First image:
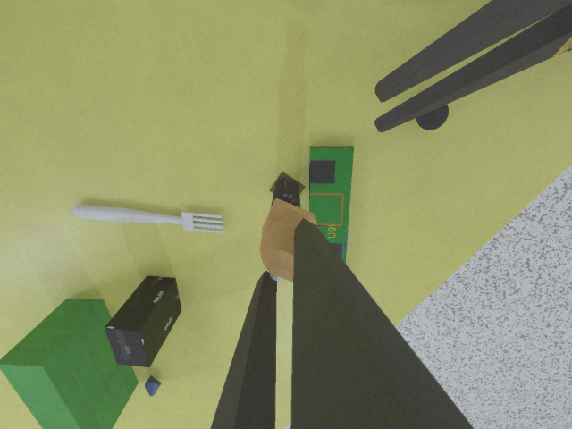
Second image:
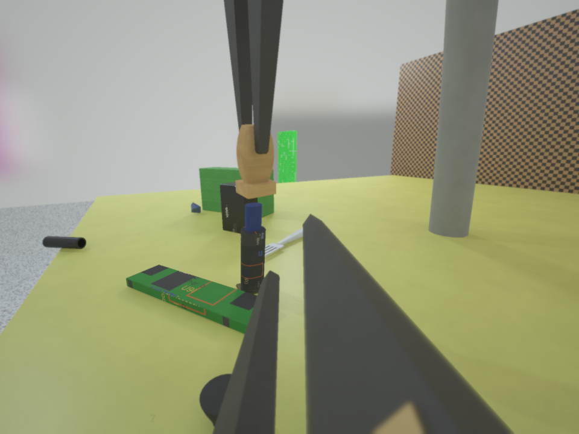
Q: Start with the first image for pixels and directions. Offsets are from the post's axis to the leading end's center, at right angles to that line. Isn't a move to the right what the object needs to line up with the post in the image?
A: No
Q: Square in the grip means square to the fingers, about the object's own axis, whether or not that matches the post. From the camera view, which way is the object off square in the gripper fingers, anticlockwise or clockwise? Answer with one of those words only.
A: anticlockwise
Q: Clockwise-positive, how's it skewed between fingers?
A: -10°
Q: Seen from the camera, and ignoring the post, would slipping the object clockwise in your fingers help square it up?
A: Yes
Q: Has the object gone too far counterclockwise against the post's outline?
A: Yes
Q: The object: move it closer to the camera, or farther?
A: Farther
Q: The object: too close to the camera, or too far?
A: Too close
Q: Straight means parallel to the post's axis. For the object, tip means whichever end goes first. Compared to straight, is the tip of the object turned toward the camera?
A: Yes
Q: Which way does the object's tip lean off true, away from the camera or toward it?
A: Toward
